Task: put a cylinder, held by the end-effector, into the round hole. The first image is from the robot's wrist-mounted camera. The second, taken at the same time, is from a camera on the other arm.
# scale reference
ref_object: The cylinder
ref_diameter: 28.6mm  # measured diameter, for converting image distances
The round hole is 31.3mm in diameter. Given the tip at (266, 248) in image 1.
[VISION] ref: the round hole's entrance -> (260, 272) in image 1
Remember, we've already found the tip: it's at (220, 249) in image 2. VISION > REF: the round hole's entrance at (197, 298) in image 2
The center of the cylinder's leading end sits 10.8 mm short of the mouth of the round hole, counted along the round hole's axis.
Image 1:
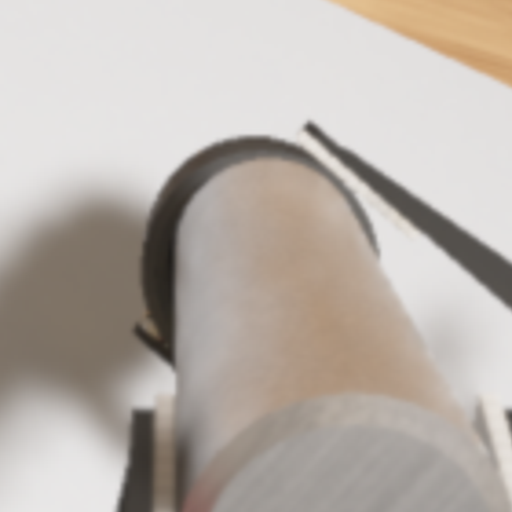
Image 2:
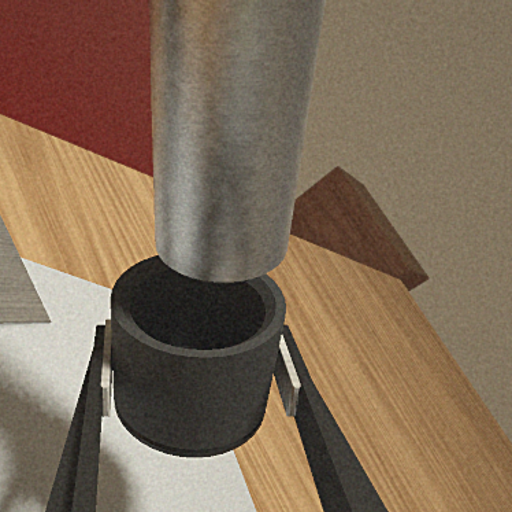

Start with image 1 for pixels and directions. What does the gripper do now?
Tilt the cylinder's tail end 3° toward the top of the picture, pivoting on its tip. Shift the cylinder 6 mm toward the bottom of the picture. Then push it straight in.

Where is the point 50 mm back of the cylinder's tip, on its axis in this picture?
(287, 328)

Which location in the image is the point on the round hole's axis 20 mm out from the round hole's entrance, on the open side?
(266, 293)

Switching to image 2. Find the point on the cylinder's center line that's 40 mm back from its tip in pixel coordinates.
(232, 59)

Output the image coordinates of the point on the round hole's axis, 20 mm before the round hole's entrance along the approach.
(204, 220)

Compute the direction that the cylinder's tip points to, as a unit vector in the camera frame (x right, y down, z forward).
[0.04, 0.74, 0.67]

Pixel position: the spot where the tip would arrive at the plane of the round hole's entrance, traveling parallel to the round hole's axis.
(215, 289)

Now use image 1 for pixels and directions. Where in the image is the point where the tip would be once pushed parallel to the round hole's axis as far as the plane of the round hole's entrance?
(263, 238)

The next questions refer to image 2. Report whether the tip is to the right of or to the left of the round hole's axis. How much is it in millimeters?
right, 4 mm

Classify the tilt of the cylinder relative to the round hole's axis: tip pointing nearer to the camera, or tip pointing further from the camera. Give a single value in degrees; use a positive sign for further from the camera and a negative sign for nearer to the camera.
3
